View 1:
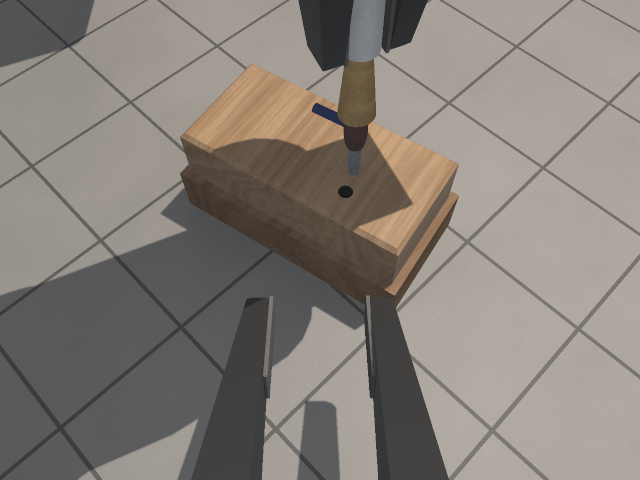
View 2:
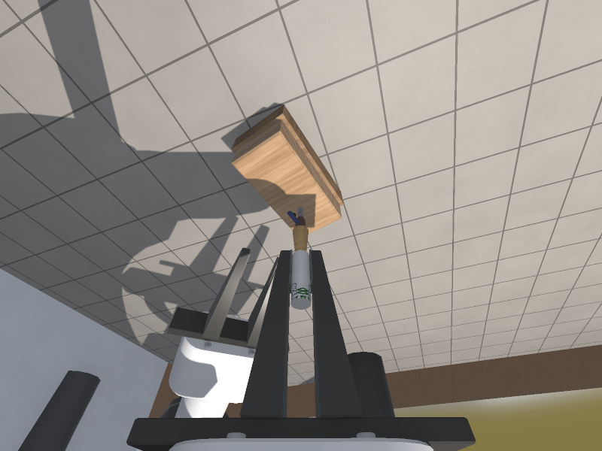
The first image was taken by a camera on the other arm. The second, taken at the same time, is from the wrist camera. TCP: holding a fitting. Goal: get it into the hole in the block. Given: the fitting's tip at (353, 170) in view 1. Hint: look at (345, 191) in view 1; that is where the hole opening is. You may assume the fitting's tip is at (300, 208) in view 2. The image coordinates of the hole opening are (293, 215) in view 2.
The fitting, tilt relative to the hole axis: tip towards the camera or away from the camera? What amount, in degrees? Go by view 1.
towards, 2°
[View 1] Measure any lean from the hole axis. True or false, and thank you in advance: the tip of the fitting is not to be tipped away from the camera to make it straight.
False
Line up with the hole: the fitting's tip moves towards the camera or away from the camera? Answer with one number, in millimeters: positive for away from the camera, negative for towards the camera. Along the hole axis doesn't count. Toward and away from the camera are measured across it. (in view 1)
-7
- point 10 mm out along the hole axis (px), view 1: (346, 169)
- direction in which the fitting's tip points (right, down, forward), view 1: [0.01, 0.52, 0.85]
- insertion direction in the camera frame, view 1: [0.00, 0.49, 0.87]
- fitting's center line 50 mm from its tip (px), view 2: (300, 267)
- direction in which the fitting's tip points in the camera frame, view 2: [-0.01, -0.63, 0.77]
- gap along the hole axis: 0 mm
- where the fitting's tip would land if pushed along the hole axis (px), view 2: (300, 208)
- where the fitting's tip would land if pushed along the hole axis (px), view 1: (353, 170)
